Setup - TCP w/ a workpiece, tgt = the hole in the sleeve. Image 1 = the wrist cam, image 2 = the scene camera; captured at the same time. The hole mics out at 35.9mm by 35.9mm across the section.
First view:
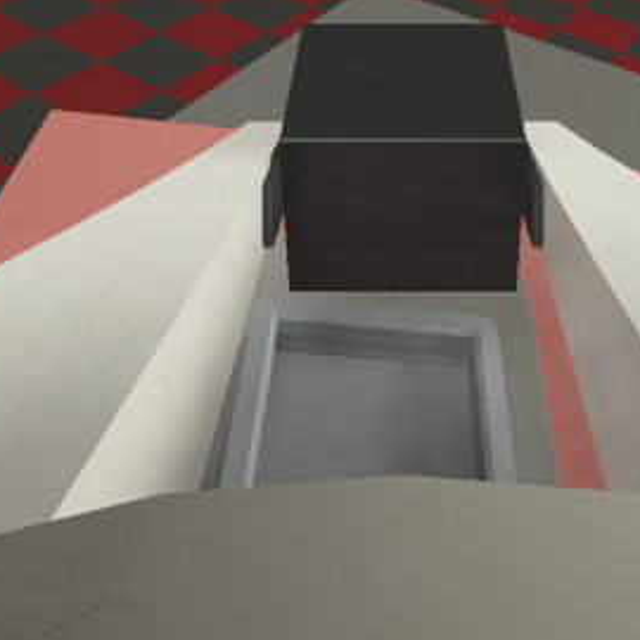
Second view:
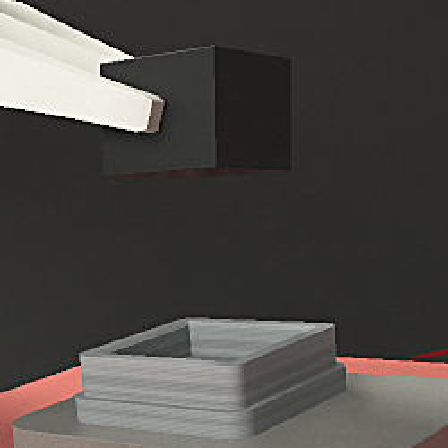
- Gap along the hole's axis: 38.0 mm
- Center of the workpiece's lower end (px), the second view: (197, 173)
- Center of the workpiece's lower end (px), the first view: (402, 217)
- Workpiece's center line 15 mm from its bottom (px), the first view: (402, 133)
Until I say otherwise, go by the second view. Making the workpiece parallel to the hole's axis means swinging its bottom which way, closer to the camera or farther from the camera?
Farther
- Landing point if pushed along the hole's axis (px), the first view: (374, 401)
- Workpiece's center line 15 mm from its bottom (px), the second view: (196, 105)
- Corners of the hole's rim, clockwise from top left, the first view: (277, 314), (474, 333), (491, 518), (248, 498)
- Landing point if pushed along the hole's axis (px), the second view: (210, 339)
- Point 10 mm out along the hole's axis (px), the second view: (204, 297)
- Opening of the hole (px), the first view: (374, 406)
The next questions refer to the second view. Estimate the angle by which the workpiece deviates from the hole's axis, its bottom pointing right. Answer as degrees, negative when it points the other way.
-3
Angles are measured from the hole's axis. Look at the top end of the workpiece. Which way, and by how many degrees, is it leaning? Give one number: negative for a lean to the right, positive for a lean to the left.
-3°
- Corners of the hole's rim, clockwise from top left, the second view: (99, 352), (188, 321), (313, 326), (229, 360)
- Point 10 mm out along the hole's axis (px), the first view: (381, 361)
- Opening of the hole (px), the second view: (207, 339)
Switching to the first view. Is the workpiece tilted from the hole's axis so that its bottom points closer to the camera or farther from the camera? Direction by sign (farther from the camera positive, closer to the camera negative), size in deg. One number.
2
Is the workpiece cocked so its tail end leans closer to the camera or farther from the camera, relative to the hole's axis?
Closer
